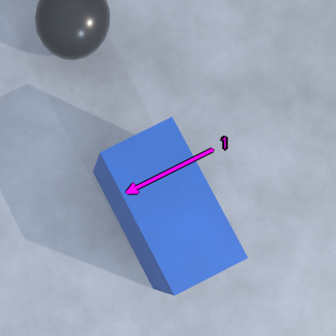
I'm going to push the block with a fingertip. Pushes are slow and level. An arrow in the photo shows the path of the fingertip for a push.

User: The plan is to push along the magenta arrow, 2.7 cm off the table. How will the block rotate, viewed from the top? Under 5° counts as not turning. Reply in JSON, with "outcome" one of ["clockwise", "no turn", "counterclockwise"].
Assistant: {"outcome": "counterclockwise"}

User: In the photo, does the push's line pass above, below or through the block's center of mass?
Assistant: Above it

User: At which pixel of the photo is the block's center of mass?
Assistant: [161, 210]

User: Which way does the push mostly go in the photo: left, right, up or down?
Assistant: left

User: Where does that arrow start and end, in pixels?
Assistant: From [211, 150] to [128, 192]
